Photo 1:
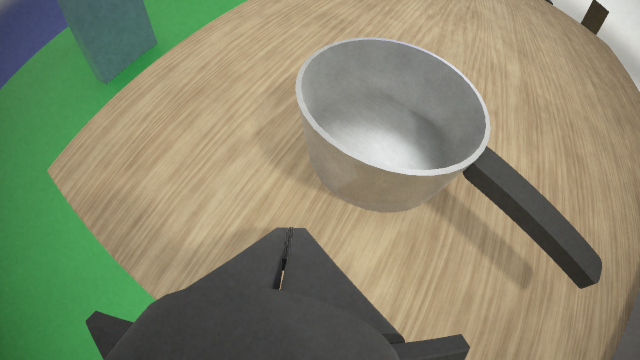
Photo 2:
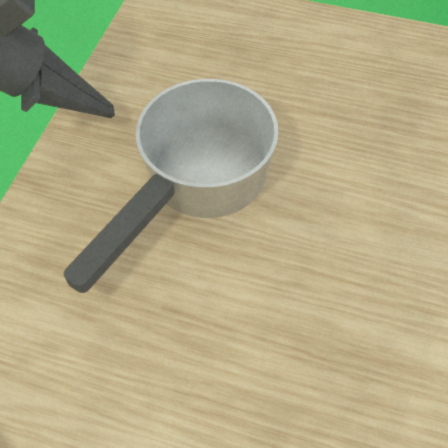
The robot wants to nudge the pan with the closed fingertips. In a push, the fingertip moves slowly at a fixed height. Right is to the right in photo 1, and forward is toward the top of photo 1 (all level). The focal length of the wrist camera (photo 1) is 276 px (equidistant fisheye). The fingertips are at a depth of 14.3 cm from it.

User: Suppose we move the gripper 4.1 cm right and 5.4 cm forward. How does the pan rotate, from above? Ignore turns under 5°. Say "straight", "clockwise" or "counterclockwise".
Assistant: straight

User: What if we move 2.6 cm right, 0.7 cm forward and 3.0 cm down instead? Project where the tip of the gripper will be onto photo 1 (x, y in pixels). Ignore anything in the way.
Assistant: (335, 238)

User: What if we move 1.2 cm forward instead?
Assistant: (292, 211)

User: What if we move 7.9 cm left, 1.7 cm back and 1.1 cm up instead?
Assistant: (142, 245)

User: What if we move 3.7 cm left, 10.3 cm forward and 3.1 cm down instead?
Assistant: (255, 125)
